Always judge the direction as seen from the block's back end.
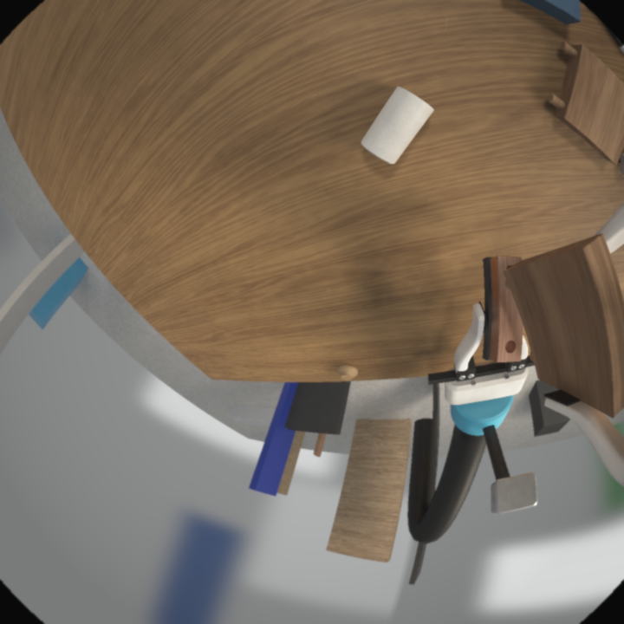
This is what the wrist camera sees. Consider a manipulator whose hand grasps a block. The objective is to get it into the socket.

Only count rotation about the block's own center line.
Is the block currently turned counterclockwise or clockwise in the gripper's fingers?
counterclockwise
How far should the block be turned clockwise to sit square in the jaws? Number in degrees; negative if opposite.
25
